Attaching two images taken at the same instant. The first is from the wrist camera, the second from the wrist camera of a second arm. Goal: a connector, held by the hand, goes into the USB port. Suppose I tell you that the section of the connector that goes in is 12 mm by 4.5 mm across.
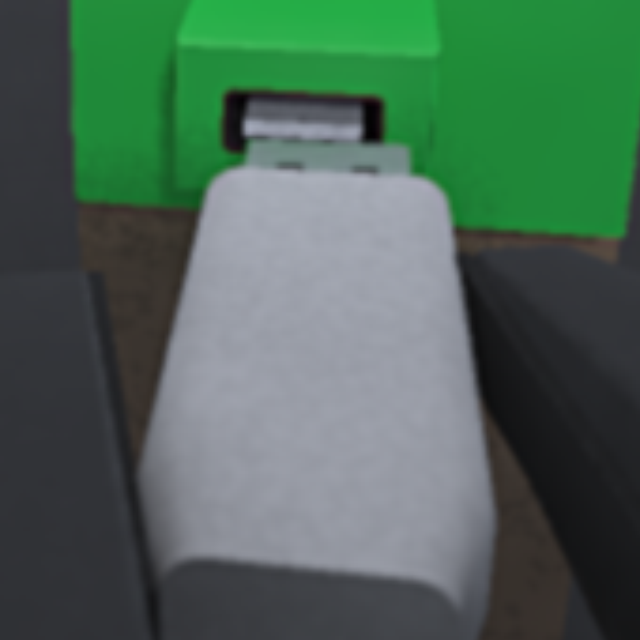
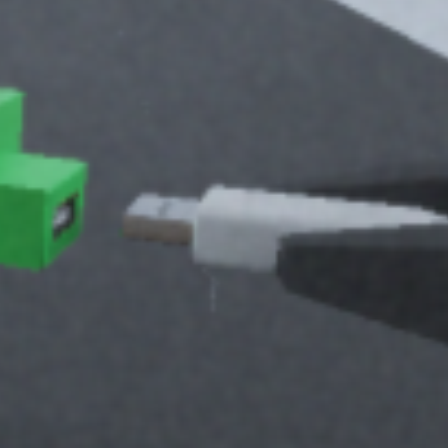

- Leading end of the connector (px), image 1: [327, 168]
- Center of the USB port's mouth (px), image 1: [302, 124]
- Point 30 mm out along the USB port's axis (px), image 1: [280, 302]
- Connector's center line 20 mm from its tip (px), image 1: [321, 292]
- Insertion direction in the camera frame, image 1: [0.20, -0.37, 0.91]
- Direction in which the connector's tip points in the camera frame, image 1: [0.19, -0.35, 0.92]
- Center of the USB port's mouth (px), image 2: [65, 215]
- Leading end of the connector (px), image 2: [130, 215]
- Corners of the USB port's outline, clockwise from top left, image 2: [54, 209], [77, 191], [75, 220], [52, 239]
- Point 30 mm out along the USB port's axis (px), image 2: [241, 241]
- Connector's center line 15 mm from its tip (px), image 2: [219, 226]
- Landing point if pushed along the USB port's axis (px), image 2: [69, 206]
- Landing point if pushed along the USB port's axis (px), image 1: [331, 115]
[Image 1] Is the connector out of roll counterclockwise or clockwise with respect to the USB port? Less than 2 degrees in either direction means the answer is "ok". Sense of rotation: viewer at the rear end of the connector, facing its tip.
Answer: ok
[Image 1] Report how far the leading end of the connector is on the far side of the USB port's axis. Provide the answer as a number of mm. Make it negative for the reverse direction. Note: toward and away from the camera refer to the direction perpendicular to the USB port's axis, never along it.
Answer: -1.1
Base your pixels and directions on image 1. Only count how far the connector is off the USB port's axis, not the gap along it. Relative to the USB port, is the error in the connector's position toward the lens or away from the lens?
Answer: Toward the lens
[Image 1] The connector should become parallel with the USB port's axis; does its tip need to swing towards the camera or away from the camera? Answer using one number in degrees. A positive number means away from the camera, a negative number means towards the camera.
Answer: -1.3
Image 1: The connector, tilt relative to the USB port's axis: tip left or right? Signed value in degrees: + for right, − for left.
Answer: -0.5
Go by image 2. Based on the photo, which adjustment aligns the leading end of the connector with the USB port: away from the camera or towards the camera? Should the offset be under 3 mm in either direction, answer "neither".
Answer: neither
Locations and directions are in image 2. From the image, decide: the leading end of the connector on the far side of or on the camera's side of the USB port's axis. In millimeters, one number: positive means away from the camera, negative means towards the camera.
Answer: 2.0
